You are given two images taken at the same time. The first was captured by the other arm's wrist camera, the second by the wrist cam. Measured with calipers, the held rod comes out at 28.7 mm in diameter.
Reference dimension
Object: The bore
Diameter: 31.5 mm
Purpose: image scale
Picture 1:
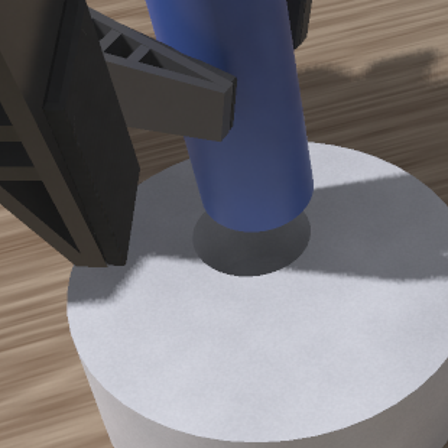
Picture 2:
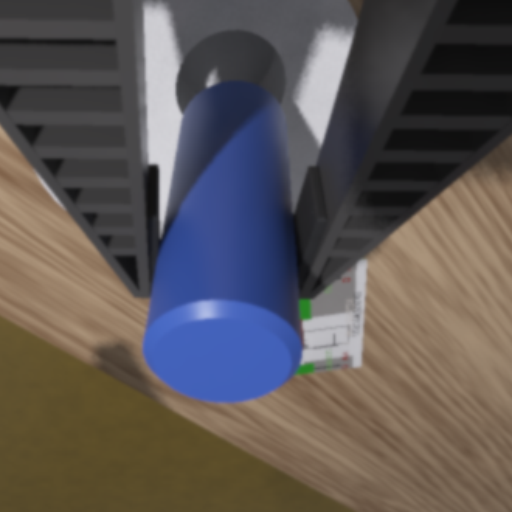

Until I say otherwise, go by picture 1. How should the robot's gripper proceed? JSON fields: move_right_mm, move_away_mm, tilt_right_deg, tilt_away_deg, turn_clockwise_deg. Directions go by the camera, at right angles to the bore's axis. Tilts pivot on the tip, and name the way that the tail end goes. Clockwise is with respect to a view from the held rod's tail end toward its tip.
{"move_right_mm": -3.2, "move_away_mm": 2.1, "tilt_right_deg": 3, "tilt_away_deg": 5, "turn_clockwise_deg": 0}

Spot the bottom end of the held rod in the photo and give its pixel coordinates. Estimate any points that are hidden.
(258, 193)

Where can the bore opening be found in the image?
(251, 233)

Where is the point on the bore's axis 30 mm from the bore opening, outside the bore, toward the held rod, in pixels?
(238, 146)

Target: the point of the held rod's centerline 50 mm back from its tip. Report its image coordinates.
(225, 37)

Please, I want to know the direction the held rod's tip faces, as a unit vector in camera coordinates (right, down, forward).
[0.04, 0.56, 0.83]

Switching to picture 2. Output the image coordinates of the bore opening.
(230, 88)

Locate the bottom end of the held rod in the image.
(232, 129)

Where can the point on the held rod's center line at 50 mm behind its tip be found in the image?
(226, 251)

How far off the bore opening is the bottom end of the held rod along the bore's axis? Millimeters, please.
16 mm

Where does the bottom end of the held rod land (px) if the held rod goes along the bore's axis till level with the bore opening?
(229, 102)

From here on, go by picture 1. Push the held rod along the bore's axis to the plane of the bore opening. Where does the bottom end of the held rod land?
(264, 237)
